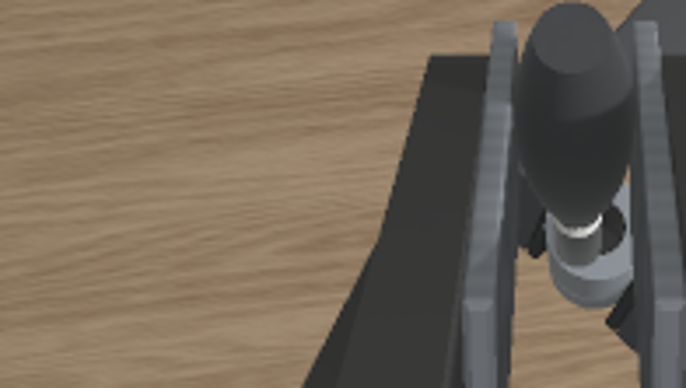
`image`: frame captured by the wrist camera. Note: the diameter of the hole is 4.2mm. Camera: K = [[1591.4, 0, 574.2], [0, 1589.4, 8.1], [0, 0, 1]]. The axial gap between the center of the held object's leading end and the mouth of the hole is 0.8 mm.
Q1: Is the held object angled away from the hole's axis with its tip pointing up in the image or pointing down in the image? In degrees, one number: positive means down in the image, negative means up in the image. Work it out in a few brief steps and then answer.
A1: Tip at (578,245)
30 mm back along its center line: (573,103)
If it were straight, that would be at (579,175)
The difference has a component of 73.1 px up in the image
At about 15.88 px/mm, that's 73.1 / 15.88 = 4.6 mm
Its tail end leans asin(4.6 / 30) = 9° that way, so its tip points down in the image
Answer: 9
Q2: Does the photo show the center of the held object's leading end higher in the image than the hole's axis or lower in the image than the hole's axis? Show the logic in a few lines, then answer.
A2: Tip at (578,245), hole at (597,227)
Gap along the axis ≈ 0.8 mm
Pushed straight in, it lands at (578,247)
Its miss has a component of 20.3 px down in the image
Scale that way ≈ 12.49 px/mm
Offset = 20.3 / 12.49 = 1.6 mm
Answer: Lower
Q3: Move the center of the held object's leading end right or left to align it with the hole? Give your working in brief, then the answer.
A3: Tip at (578,245), hole at (597,227)
Gap along the axis ≈ 0.8 mm
Pushed straight in, it lands at (578,247)
Its miss has a component of 19.4 px left
Scale that way ≈ 12.51 px/mm
Offset = 19.4 / 12.51 = 1.6 mm
Answer: Right
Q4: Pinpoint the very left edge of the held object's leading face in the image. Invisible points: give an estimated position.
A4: (555,246)
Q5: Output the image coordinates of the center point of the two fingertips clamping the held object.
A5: (574,117)
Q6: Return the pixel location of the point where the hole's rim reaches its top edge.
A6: (597,201)
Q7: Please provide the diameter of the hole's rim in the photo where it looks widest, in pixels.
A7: 52 px
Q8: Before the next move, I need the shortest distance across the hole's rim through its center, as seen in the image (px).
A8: 51 px
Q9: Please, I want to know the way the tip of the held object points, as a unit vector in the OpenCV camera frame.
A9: [0.01, 0.43, 0.90]
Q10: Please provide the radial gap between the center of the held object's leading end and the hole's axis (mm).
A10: 2.3 mm
